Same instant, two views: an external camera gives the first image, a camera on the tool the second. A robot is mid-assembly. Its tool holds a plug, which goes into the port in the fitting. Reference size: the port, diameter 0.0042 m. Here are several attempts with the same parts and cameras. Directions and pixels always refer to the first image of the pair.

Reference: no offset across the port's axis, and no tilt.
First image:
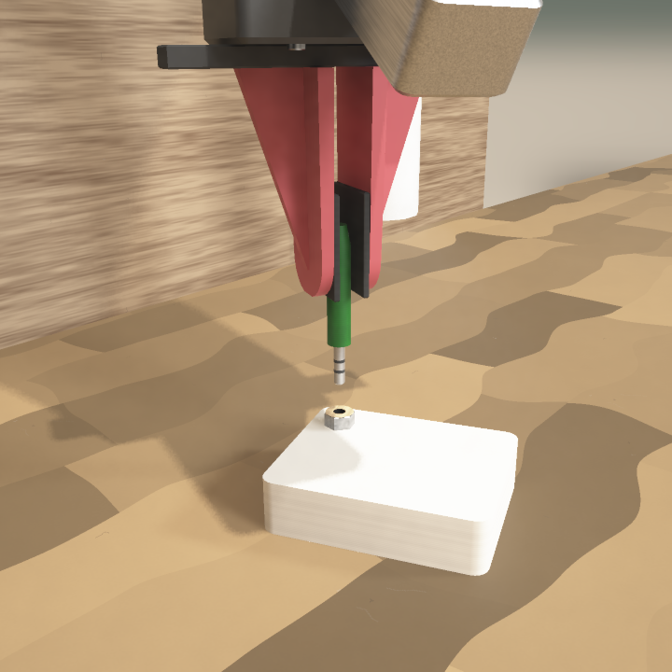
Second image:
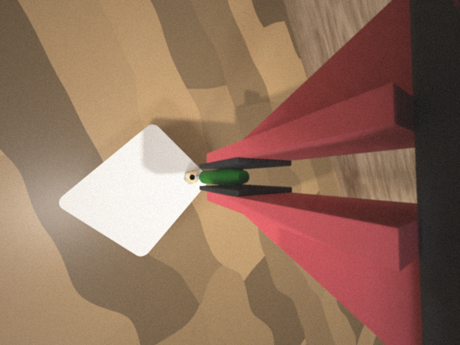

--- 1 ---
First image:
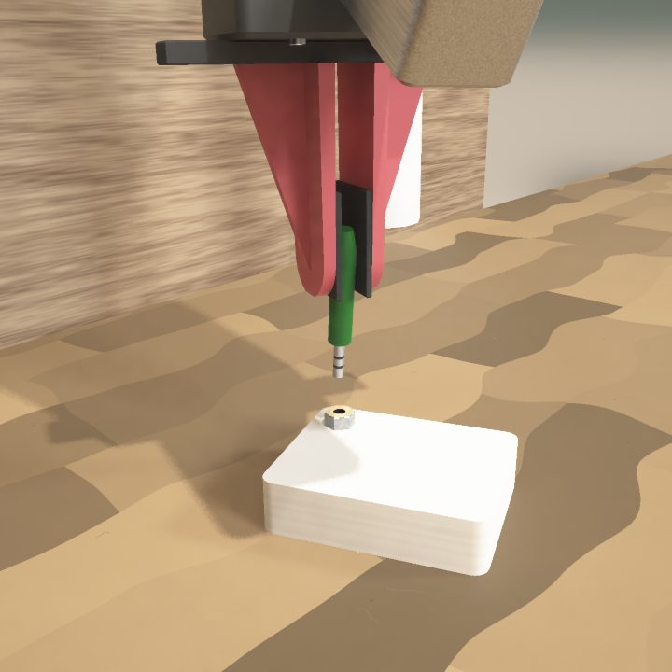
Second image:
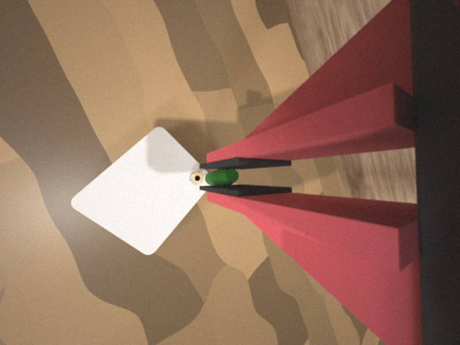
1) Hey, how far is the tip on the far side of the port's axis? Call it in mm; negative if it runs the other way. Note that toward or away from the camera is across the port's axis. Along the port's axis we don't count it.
3.0
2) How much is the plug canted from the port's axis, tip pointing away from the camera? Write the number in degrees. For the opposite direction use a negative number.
11.4
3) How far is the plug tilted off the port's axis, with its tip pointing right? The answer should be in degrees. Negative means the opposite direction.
-2.5
